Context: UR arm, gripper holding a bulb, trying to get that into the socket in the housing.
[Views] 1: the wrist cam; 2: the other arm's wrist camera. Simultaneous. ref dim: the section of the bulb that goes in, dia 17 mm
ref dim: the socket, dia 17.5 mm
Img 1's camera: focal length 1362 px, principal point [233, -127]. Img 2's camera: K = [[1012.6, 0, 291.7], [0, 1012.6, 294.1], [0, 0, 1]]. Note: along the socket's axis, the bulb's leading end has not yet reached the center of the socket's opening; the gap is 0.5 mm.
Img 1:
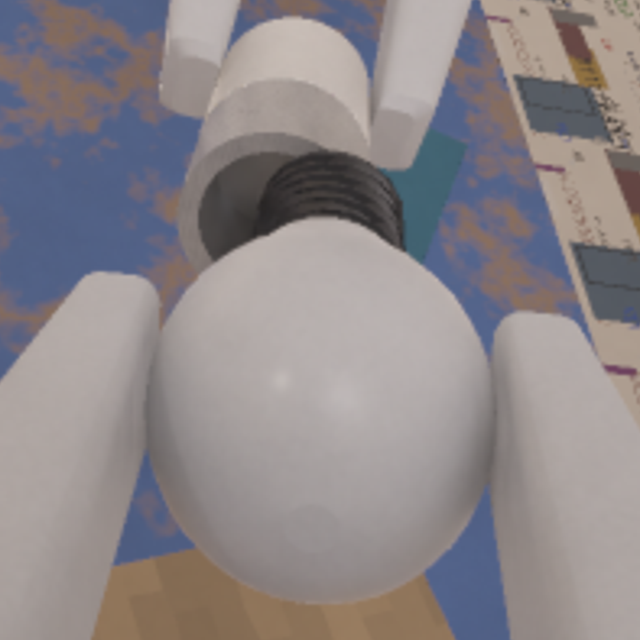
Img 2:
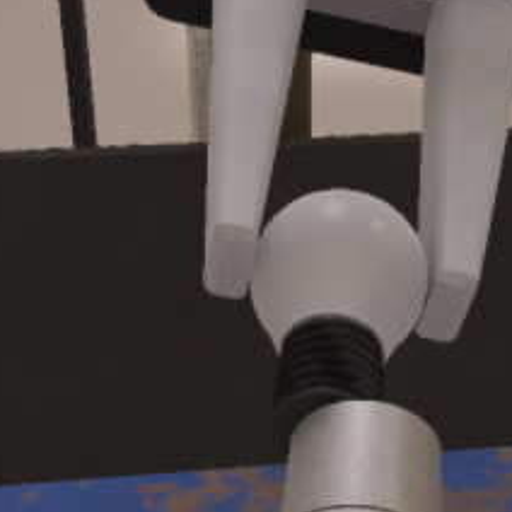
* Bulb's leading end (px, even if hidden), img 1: [330, 213]
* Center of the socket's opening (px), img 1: [272, 222]
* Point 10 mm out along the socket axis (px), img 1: [266, 263]
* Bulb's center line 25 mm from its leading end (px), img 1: [323, 336]
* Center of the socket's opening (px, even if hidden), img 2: [365, 451]
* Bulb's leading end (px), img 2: [325, 431]
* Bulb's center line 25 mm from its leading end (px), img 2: [334, 320]
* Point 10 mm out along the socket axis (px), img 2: [368, 401]
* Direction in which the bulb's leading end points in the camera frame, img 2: [-0.09, 0.63, -0.77]
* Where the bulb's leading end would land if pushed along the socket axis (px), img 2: [324, 434]
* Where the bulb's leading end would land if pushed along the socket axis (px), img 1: [330, 211]
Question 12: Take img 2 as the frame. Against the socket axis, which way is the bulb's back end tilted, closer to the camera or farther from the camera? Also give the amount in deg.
2 degrees farther
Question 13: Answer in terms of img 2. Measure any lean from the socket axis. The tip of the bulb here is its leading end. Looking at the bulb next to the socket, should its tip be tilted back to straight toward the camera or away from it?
Its tip should be tilted back away from the camera.
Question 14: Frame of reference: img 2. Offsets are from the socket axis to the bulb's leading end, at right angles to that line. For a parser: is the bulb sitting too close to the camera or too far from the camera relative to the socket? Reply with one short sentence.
It is too close to the camera.
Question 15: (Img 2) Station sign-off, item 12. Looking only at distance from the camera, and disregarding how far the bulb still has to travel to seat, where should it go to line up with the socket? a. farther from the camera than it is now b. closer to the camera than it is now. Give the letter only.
a
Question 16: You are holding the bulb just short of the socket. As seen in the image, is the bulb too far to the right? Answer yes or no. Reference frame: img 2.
No
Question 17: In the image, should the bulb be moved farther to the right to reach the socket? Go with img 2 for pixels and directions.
Yes
